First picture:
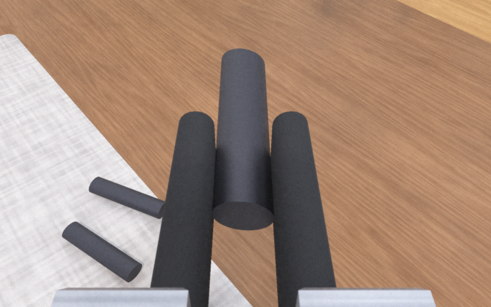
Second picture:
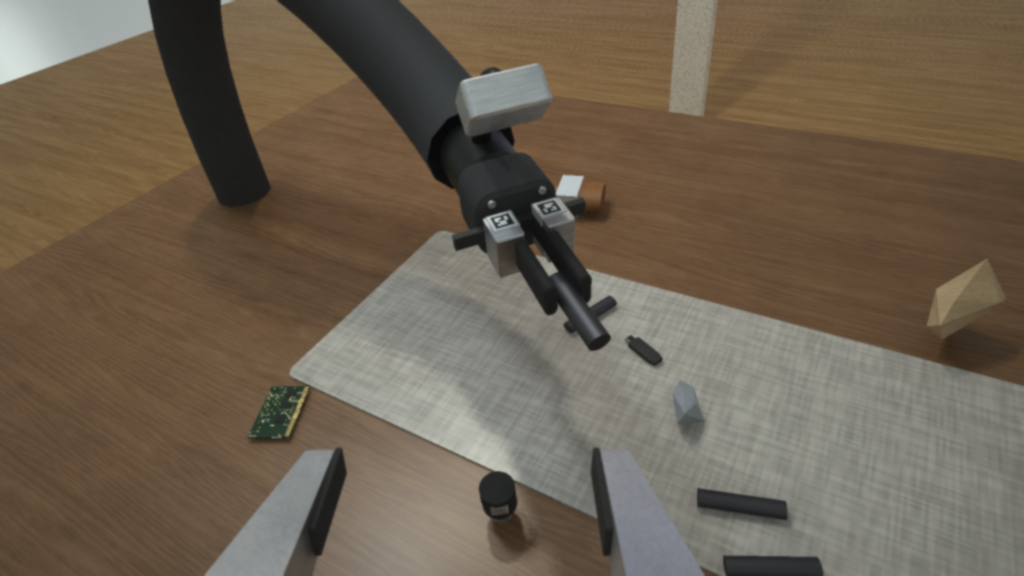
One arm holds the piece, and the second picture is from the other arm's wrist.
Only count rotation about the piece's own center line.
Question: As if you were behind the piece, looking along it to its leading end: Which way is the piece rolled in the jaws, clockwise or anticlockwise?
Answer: clockwise
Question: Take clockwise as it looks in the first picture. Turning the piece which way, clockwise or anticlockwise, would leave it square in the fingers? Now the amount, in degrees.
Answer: anticlockwise, 18 deg
